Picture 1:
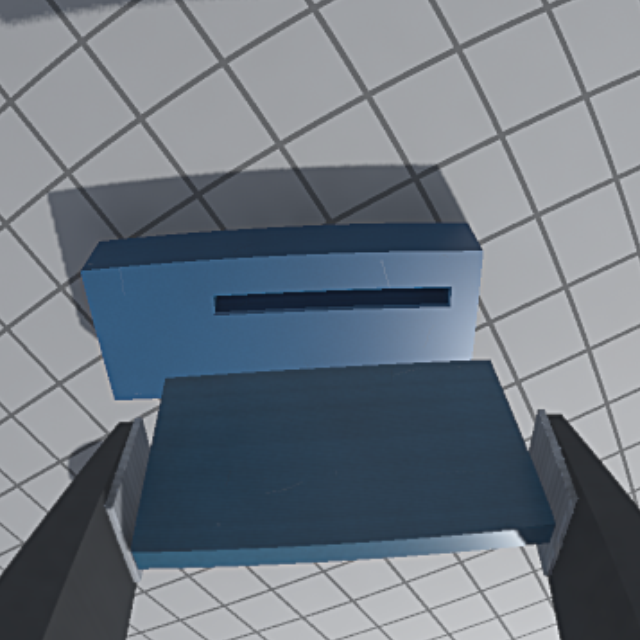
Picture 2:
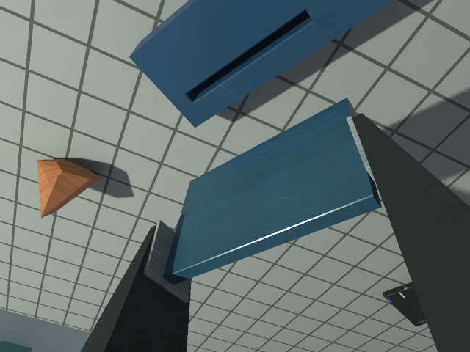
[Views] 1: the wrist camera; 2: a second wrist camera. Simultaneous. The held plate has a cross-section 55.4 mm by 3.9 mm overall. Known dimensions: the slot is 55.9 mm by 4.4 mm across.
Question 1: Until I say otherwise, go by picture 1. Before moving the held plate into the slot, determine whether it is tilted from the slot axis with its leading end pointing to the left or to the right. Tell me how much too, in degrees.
2° left

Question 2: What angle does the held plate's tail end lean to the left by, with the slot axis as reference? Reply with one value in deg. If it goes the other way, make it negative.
-2
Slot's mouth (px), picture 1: (331, 300)
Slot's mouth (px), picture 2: (244, 60)
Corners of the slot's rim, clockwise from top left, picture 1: (212, 297), (449, 288), (448, 305), (215, 313)

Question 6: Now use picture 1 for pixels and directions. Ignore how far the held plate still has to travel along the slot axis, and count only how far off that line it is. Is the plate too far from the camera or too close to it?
Too close to the camera, by 11.0 mm.

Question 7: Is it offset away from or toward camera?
Toward
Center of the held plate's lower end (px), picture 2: (263, 148)
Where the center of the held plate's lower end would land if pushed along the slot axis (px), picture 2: (263, 80)
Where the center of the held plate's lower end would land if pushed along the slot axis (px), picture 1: (323, 258)
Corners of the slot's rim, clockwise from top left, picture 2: (186, 94), (306, 10), (312, 21), (193, 102)
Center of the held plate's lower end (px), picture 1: (329, 376)
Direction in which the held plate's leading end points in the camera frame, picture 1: [-0.02, -0.65, 0.76]
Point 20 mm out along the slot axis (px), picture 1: (334, 346)

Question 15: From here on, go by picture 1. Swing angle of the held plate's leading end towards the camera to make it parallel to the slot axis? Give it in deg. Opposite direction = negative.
-1
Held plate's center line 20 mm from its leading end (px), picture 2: (260, 194)
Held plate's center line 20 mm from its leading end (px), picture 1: (337, 458)
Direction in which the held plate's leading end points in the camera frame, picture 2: [0.10, -0.65, 0.75]
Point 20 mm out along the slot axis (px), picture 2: (241, 84)

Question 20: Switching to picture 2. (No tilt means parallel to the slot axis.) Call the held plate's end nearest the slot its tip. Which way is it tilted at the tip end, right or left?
right

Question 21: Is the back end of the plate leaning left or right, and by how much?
Left, 2°

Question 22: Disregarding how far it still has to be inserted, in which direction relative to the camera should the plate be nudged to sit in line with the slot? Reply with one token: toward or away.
toward

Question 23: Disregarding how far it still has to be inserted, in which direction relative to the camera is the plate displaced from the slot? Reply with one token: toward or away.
away
